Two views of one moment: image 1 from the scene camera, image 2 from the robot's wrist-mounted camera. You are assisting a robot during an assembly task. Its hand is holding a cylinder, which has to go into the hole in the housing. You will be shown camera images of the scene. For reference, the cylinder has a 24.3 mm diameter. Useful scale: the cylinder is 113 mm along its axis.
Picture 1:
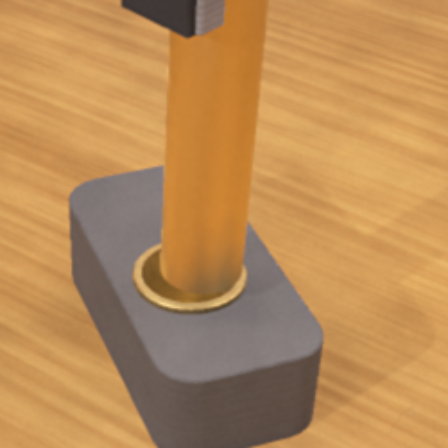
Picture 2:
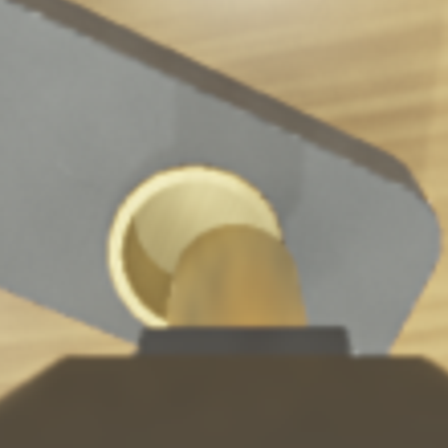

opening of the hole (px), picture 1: x=189, y=272
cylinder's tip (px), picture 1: x=201, y=267
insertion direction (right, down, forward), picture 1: [0.03, 0.71, 0.71]
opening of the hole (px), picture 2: x=196, y=257
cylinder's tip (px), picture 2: x=235, y=286
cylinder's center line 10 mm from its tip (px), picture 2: x=236, y=303
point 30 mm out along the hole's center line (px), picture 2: x=189, y=309
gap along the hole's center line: 7.7 mm
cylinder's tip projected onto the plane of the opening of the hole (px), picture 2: x=236, y=273
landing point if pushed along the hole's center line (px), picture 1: x=200, y=288

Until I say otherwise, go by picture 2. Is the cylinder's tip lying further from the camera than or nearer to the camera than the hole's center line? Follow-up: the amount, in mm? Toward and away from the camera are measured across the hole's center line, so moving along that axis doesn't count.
2.7 mm further

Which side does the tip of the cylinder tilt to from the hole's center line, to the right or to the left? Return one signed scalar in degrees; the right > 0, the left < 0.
-1

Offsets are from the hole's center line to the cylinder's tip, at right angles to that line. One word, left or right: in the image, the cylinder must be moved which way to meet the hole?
left

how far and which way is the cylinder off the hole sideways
8.0 mm right
